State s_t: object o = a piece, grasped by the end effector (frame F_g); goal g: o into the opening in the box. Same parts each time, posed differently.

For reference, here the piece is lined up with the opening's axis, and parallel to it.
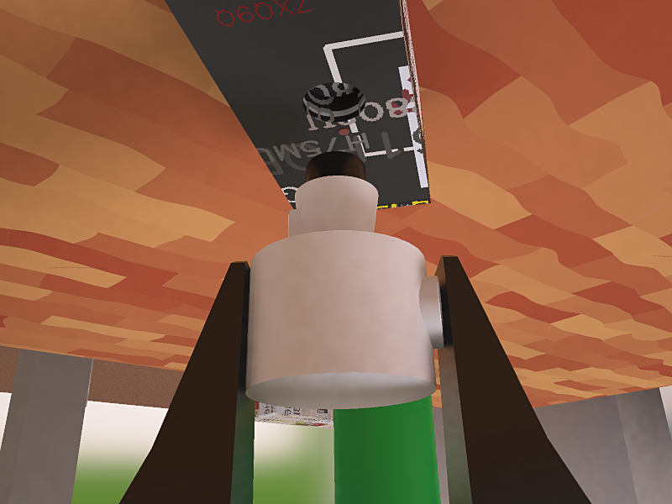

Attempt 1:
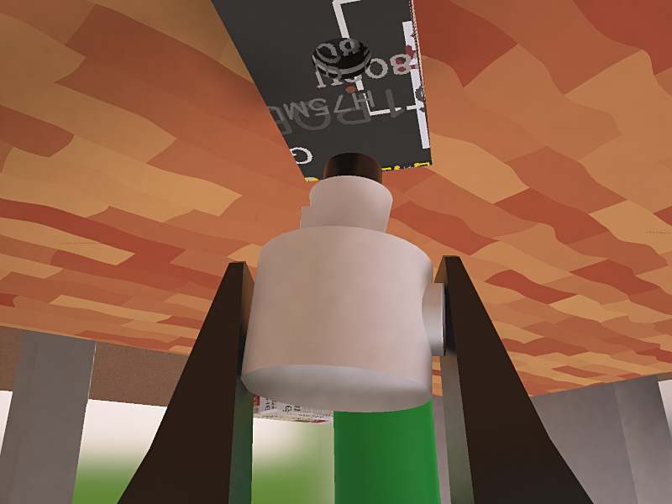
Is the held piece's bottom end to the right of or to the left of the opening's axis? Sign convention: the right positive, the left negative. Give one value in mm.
+1.4
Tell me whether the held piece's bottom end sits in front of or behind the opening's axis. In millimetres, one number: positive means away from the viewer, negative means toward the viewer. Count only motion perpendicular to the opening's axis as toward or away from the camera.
-1.3
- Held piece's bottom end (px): (353, 169)
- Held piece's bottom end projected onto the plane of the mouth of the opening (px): (349, 54)
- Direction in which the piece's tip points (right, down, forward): [0.08, -0.89, 0.44]

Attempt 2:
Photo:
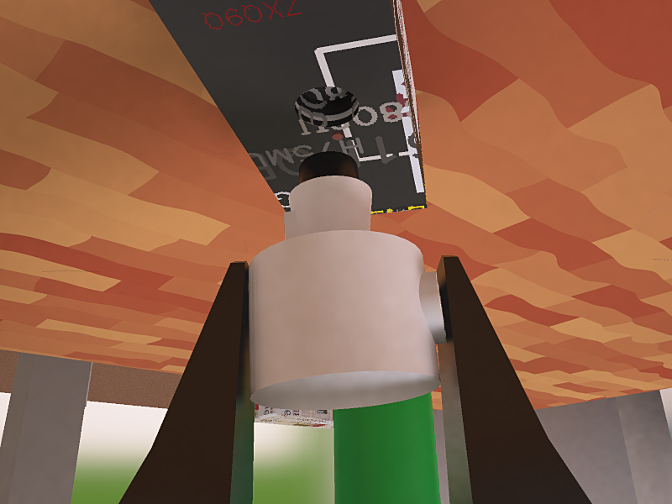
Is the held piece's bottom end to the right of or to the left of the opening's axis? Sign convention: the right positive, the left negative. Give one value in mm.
0.0
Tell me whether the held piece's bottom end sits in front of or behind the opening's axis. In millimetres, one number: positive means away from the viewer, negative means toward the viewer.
+1.6
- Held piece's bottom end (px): (328, 166)
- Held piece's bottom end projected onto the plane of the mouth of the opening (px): (327, 113)
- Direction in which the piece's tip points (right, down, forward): [-0.08, -0.91, 0.40]

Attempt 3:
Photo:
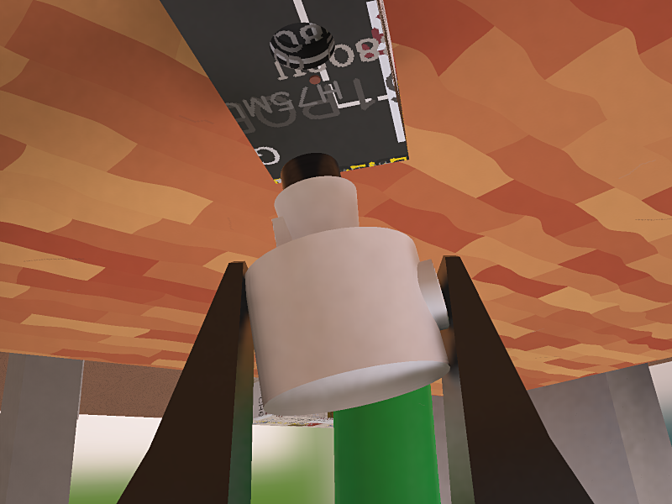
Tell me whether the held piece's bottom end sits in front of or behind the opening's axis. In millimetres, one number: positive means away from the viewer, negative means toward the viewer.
+7.0
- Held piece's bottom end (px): (309, 169)
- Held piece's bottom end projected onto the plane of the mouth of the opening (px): (303, 75)
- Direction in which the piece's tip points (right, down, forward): [-0.20, -0.89, 0.40]

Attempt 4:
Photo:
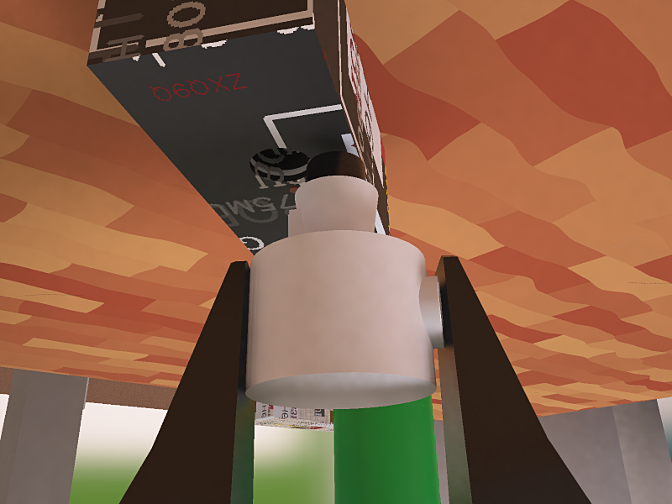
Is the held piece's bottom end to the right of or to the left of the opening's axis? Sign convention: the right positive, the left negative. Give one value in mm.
+9.3
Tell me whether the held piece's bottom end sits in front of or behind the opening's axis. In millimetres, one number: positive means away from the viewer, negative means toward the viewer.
-5.2
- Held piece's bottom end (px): (335, 166)
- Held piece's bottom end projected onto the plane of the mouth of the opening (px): (335, 149)
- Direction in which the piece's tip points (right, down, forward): [-0.02, -0.91, 0.41]

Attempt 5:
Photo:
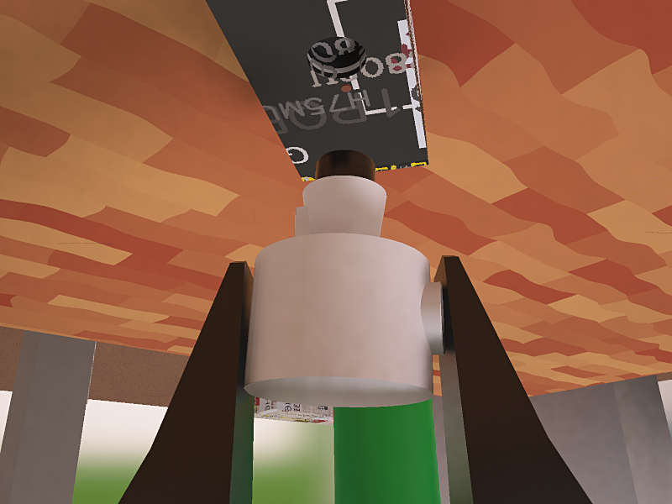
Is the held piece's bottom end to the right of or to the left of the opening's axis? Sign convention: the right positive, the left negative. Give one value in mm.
+1.0
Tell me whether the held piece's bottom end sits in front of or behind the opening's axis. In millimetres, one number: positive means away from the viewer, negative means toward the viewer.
-2.2
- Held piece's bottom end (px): (345, 164)
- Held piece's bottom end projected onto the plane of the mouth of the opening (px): (342, 50)
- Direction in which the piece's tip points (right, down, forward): [0.03, -0.93, 0.38]

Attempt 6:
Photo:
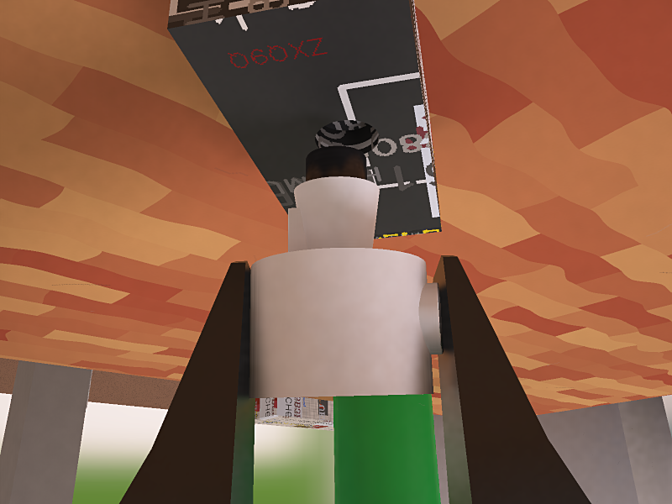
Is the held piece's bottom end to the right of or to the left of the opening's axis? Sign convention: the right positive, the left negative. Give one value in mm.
-2.0
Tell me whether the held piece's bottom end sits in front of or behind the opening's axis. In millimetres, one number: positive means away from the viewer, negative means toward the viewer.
-4.5
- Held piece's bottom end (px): (335, 157)
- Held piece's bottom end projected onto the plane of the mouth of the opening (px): (335, 124)
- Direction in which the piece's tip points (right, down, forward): [-0.02, -0.97, 0.24]
